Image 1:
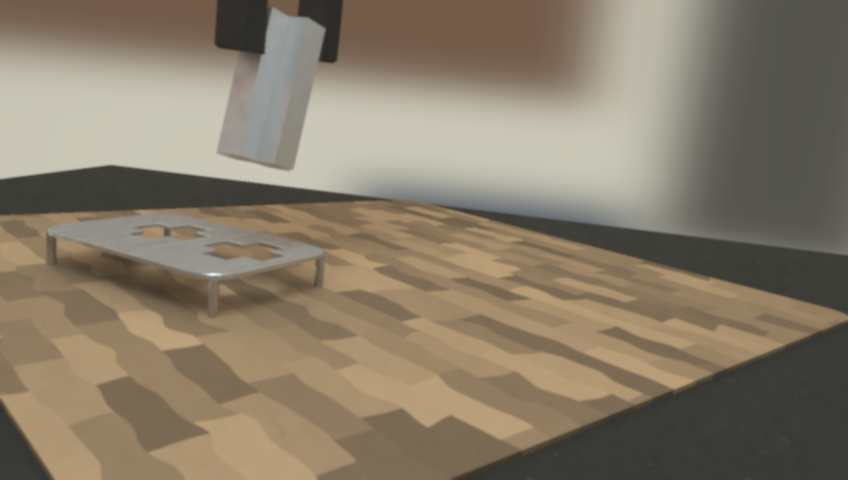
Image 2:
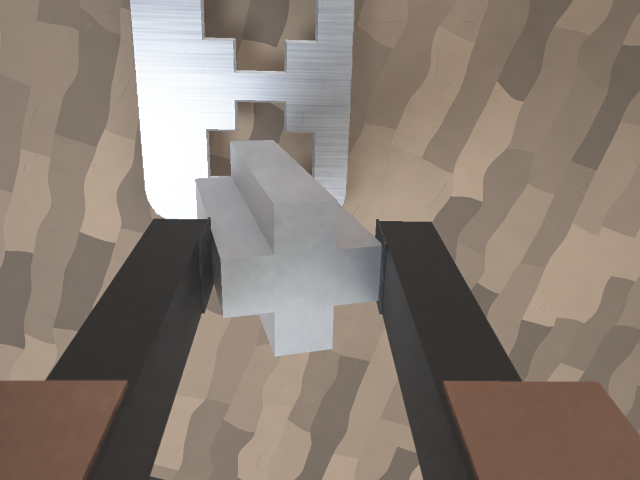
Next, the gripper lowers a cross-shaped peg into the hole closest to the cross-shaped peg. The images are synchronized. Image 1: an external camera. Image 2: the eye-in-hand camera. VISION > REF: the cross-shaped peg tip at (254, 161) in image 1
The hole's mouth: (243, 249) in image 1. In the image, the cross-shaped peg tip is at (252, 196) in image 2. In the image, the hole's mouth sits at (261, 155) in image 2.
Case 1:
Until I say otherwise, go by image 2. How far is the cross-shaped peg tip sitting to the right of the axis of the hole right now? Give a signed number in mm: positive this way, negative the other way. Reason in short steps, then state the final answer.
Tip at (252, 196), hole at (261, 155)
Gap along the axis ≈ 47.5 mm
Pushed straight in, it lands at (261, 166)
Its miss has a component of 0.3 px right
Scale that way ≈ 2.31 px/mm
Offset = 0.3 / 2.31 = 0.1 mm
Answer: 0.1

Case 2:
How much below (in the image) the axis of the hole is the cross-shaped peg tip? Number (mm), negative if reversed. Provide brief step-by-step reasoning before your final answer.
Tip at (252, 196), hole at (261, 155)
Gap along the axis ≈ 47.5 mm
Pushed straight in, it lands at (261, 166)
Its miss has a component of 10.7 px toward the bottom of the picture
Scale that way ≈ 2.27 px/mm
Offset = 10.7 / 2.27 = 4.7 mm
Answer: 4.7

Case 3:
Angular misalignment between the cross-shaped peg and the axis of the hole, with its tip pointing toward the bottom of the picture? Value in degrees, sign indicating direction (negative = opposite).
-1

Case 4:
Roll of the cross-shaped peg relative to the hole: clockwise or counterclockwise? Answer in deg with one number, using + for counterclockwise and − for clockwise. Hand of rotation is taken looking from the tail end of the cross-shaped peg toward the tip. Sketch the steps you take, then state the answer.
Across its tip, its midline runs from (196, 199) to (306, 193)
Matched to the hole, that would run from (196, 199) to (306, 193)
So it's rolled about 0°
Answer: 0

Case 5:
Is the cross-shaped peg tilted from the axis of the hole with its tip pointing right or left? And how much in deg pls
14° left

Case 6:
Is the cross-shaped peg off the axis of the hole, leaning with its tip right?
No
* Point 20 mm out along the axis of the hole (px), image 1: (245, 212)
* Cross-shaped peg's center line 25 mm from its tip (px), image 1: (265, 114)
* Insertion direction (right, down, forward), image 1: [-0.09, 0.98, 0.20]
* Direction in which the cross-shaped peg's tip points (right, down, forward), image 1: [-0.22, 0.98, -0.01]
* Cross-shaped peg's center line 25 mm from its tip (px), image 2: (266, 217)
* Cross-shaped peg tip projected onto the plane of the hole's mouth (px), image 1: (250, 250)
